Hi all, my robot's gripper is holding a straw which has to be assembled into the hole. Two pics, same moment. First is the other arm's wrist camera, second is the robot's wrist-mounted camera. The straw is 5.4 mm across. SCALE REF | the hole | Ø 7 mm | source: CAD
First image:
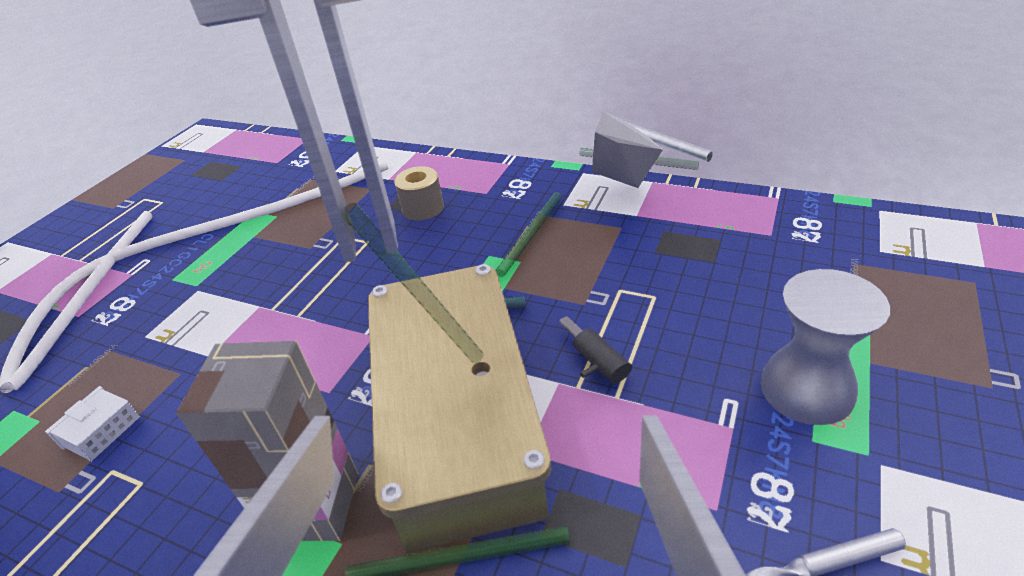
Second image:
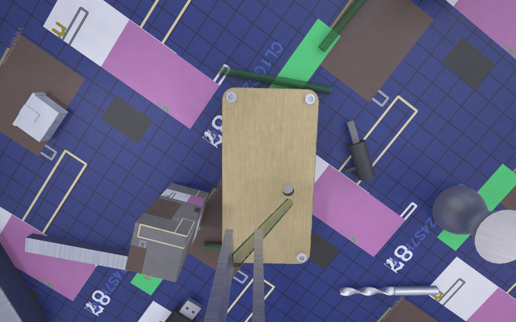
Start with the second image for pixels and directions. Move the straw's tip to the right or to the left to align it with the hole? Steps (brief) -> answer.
Tip at (288, 203), hole at (288, 190)
Gap along the axis ≈ 10.9 mm
Pushed straight in, it lands at (287, 197)
Its miss has a component of 2.9 px to the left
Scale that way ≈ 1.64 px/mm
Offset = 2.9 / 1.64 = 1.8 mm
Answer: Right
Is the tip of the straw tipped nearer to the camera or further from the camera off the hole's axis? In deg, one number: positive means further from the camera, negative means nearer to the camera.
6
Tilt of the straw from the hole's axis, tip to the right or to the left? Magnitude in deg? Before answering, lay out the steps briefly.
Tip at (288, 203)
50 mm back along its center line: (257, 236)
If it were straight, that would be at (298, 240)
The difference has a component of 39.2 px to the left
At about 2.26 px/mm, that's 39.2 / 2.26 = 17.3 mm
Its tail end leans asin(17.3 / 50) = 20° that way, so its tip points to the right
Answer: 20 degrees right
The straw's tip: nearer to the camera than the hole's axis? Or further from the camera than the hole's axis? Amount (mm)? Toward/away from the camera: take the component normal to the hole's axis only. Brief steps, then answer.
The second image: tip at (288, 203), hole at (288, 190)
The first image: tip at (477, 357), hole at (480, 368)
Let g be the gap along the axis, d the offset away from the second image's camera, and s the offset to the right in the second image
s ≈ -1.8 mm
In the second image it looks 6.9 mm out along the axis: 0.3 g + 0.95 d + 0.01 s = 6.9
In the first image it looks 4.4 mm out along the axis: 0.68 g - 0.7 d + 0.23 s = 4.4
Solving: g = 11.0 mm, d = 3.8 mm
Answer: 3.8 mm further
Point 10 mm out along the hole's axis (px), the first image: (477, 350)
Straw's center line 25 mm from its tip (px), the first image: (440, 314)
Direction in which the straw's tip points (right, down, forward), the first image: [0.45, 0.63, 0.64]
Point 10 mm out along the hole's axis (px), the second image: (289, 195)
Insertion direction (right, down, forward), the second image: [0.00, -0.21, 0.98]
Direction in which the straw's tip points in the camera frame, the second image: [0.36, -0.19, 0.91]
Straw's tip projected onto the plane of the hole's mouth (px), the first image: (481, 377)
